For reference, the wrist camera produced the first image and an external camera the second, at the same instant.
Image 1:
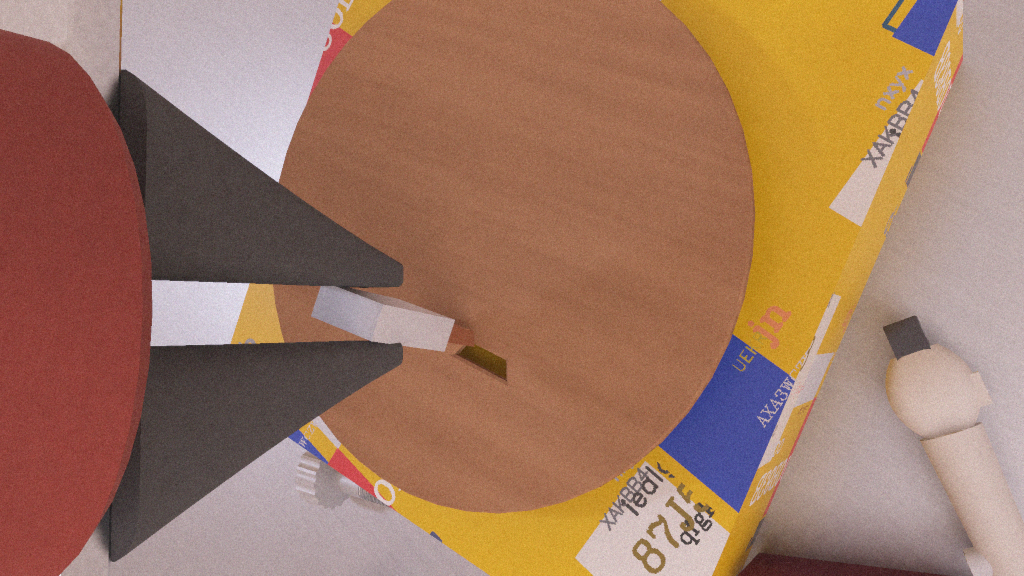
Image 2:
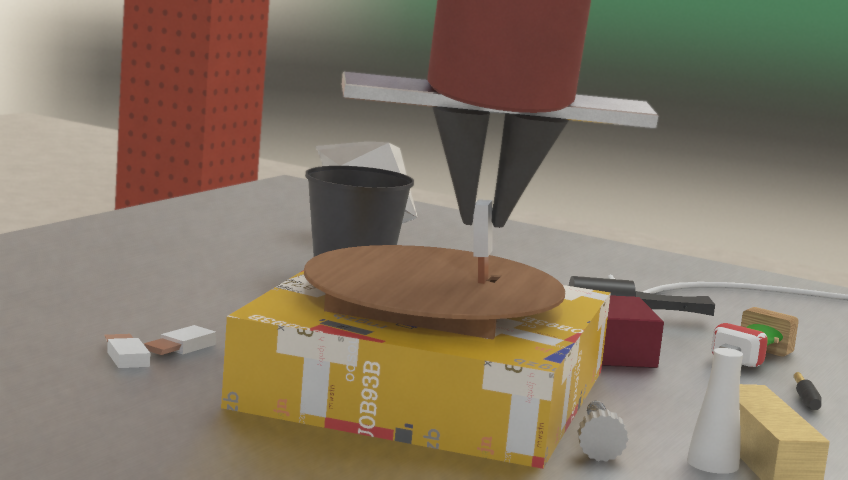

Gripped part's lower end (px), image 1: x=453, y=331
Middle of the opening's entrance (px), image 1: x=481, y=358
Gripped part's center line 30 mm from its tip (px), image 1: x=361, y=313
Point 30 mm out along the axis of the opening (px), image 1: x=385, y=363
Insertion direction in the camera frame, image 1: [0.49, 0.05, 0.87]
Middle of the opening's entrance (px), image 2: x=493, y=278
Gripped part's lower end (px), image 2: x=482, y=280
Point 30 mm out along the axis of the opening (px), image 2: x=500, y=210
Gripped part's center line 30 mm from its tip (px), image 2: x=482, y=211
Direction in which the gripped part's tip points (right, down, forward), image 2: [0.01, 0.98, 0.20]
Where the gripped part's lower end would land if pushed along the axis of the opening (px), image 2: x=482, y=281
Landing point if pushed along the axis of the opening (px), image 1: x=454, y=331
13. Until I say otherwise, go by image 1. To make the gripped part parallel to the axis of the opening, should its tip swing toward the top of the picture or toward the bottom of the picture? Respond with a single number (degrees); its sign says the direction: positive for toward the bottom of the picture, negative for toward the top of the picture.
-5
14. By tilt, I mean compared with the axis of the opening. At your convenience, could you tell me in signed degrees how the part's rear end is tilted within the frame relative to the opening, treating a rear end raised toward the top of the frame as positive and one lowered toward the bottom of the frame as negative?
+5°
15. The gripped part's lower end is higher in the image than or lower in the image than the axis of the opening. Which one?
Higher
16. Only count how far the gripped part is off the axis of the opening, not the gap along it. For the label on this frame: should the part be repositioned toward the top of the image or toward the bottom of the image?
Bottom
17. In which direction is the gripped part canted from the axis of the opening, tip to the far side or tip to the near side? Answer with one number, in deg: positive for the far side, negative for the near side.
+3
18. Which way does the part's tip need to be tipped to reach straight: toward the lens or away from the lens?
Toward the lens, by 3°.
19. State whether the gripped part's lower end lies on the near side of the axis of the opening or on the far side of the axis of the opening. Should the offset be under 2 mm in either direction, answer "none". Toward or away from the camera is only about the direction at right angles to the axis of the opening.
Far side
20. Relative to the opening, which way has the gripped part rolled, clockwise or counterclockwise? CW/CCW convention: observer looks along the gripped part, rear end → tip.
Counterclockwise
